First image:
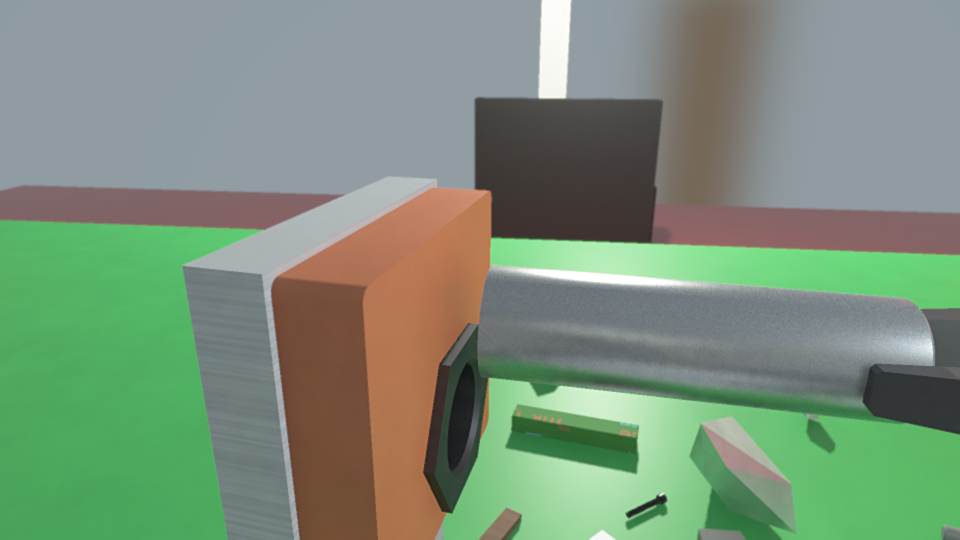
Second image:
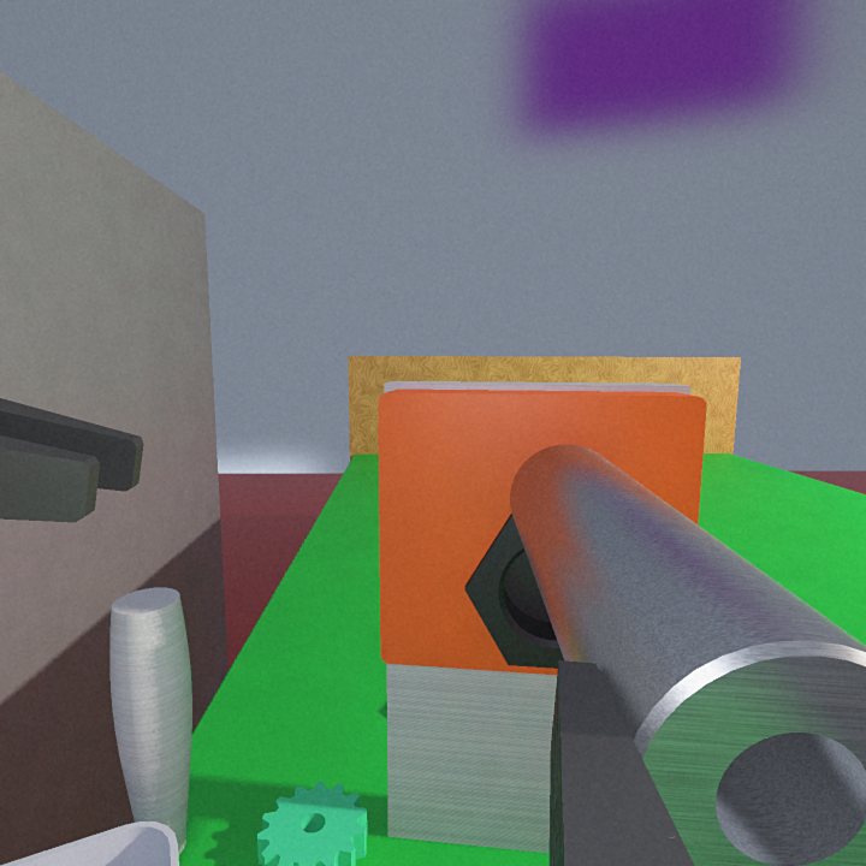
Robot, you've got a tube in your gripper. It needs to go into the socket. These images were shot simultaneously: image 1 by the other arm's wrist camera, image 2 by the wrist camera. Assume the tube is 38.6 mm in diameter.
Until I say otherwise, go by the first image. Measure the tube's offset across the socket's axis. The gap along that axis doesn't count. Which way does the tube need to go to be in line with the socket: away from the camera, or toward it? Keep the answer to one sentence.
It needs to go away from the camera.

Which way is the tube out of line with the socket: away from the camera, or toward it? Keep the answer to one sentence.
It is out of line toward the camera.

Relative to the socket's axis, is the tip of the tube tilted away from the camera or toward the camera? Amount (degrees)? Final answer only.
toward, 4 deg

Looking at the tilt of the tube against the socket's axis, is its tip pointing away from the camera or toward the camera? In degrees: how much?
toward, 4 deg

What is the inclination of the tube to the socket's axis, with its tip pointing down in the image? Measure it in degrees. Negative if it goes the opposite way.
1
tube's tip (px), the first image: (488, 320)
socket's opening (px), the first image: (465, 416)
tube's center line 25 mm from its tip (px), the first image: (561, 327)
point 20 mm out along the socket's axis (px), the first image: (518, 424)
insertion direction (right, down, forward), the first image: [-0.96, -0.09, 0.25]
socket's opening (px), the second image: (556, 594)
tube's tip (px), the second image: (565, 498)
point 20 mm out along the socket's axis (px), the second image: (562, 619)
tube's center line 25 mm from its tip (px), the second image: (581, 520)
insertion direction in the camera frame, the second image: [0.11, -0.14, 0.98]
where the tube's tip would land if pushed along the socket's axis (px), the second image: (562, 492)
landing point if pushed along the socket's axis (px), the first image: (465, 318)

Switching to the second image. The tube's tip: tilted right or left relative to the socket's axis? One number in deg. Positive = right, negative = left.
-4

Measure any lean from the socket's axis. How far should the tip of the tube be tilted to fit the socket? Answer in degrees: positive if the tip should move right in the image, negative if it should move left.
+4°
